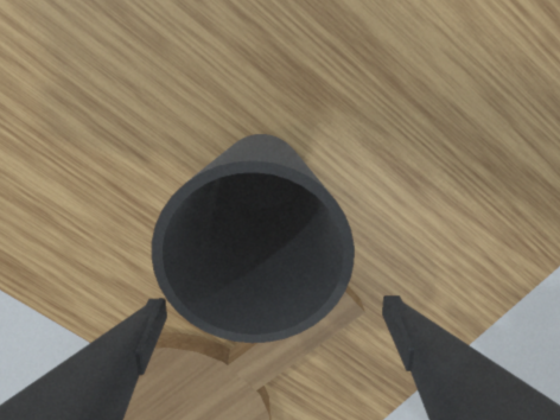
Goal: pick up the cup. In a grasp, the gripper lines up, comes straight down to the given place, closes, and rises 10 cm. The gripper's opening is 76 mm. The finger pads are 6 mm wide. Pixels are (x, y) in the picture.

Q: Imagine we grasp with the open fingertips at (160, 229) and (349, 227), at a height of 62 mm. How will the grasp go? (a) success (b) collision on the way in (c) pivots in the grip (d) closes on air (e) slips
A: a
